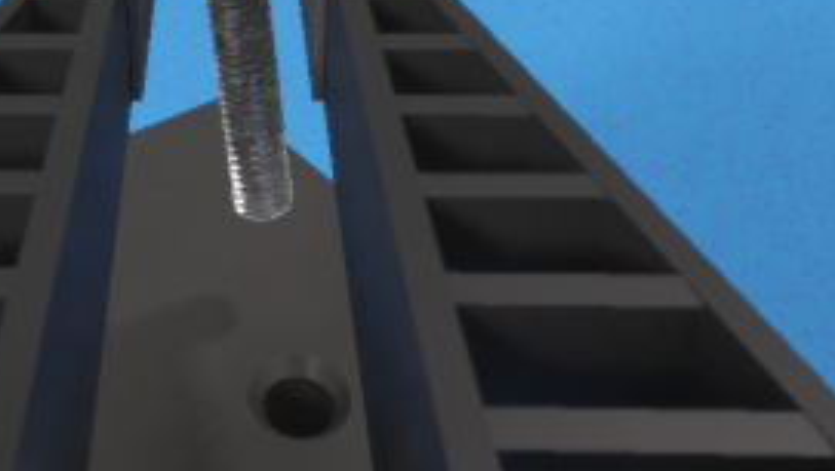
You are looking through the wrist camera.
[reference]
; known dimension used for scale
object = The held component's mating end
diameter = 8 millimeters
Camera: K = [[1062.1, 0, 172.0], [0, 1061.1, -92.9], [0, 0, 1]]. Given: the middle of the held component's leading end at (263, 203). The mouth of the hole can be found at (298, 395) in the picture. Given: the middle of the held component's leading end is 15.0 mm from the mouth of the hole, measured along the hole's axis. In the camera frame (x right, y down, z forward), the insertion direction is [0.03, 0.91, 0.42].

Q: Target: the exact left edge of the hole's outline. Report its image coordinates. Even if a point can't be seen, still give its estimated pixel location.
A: (262, 393)

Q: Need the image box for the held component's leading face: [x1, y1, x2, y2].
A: [234, 185, 292, 222]

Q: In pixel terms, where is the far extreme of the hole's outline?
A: (298, 366)

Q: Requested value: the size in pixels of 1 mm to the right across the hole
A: 8.2

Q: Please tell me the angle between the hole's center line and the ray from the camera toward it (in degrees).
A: 41°

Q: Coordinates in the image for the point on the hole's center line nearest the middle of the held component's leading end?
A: (301, 303)

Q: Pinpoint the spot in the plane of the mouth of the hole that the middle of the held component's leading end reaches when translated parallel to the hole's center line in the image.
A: (262, 289)

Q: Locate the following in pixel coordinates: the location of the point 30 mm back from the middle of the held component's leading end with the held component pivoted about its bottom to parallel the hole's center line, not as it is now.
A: (265, 5)

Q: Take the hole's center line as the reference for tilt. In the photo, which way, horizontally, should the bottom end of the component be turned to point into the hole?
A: Left

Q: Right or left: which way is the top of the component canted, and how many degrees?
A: Left, 6 degrees

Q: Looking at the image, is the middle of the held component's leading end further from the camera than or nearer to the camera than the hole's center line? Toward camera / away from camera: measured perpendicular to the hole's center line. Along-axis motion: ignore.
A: further

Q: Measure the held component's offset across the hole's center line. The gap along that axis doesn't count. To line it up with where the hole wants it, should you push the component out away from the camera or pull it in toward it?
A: Pull in

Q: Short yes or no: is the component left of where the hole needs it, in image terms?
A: Yes

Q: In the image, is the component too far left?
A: Yes
